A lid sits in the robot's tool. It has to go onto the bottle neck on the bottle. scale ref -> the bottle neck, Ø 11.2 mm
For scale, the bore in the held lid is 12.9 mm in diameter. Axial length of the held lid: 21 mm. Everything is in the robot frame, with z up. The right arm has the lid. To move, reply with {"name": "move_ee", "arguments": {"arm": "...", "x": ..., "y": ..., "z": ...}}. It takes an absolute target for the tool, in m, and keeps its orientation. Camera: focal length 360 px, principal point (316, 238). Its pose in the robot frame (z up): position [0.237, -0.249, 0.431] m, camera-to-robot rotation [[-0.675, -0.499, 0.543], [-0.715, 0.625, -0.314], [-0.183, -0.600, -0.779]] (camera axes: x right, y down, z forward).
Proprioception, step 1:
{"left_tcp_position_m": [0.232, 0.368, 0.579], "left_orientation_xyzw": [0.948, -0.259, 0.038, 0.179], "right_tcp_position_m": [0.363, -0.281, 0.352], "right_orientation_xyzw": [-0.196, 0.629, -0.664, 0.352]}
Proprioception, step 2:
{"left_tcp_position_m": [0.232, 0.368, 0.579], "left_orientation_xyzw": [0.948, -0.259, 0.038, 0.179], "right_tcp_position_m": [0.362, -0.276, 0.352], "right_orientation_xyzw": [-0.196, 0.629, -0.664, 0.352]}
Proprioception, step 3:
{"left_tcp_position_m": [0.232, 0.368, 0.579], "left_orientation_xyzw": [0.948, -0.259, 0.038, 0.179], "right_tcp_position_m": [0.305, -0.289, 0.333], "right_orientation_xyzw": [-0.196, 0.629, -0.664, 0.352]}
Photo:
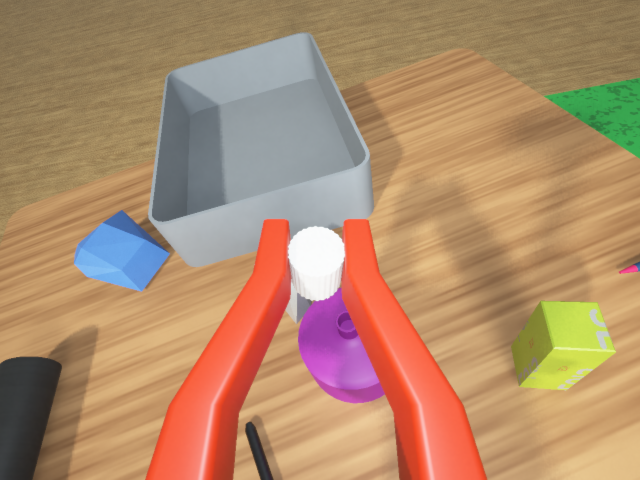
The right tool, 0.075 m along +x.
{"name": "move_ee", "arguments": {"arm": "right", "x": 0.380, "y": -0.289, "z": 0.333}}
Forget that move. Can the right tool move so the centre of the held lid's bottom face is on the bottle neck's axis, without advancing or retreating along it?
{"name": "move_ee", "arguments": {"arm": "right", "x": 0.305, "y": -0.297, "z": 0.333}}
